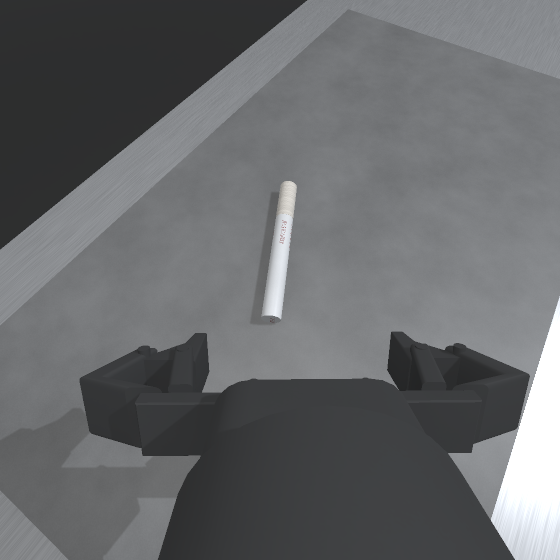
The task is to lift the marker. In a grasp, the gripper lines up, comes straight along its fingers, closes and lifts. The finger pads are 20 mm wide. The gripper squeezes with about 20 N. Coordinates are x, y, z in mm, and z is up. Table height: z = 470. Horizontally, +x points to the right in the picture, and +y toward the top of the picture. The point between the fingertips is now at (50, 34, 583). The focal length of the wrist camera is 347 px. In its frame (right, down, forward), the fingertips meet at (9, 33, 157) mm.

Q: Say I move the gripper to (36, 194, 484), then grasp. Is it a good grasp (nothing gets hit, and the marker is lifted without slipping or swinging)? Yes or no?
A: Yes
